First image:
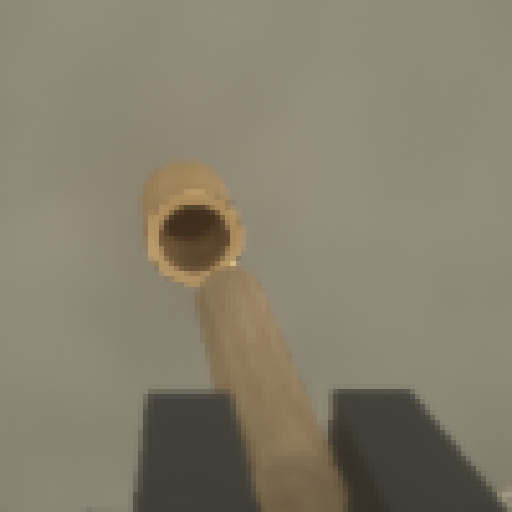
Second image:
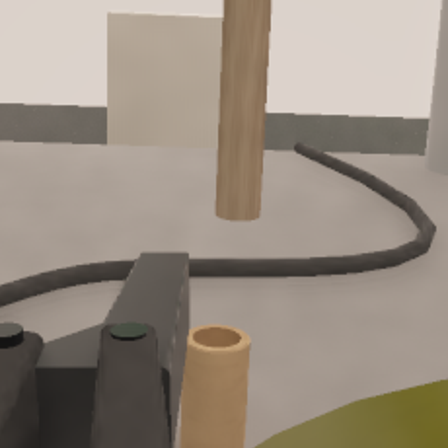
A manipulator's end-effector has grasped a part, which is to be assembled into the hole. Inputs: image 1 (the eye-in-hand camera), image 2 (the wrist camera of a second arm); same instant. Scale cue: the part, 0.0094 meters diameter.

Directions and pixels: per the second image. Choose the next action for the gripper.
Move the part 3.3 mm left and 2.1 mm away from the camera. Then guide it straight in.
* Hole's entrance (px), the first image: (194, 238)
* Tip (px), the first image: (230, 301)
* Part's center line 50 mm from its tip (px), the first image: (269, 421)
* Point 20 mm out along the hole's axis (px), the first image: (203, 268)
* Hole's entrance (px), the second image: (216, 337)
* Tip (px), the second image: (237, 214)
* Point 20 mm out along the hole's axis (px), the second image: (220, 251)
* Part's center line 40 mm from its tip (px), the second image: (246, 17)
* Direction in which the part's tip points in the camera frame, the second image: [-0.04, 0.95, 0.30]
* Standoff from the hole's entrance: 28.9 mm
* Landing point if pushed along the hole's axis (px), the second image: (231, 341)
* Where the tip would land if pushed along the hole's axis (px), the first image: (214, 254)
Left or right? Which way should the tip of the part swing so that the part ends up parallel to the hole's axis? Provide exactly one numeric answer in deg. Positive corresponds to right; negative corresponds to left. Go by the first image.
0
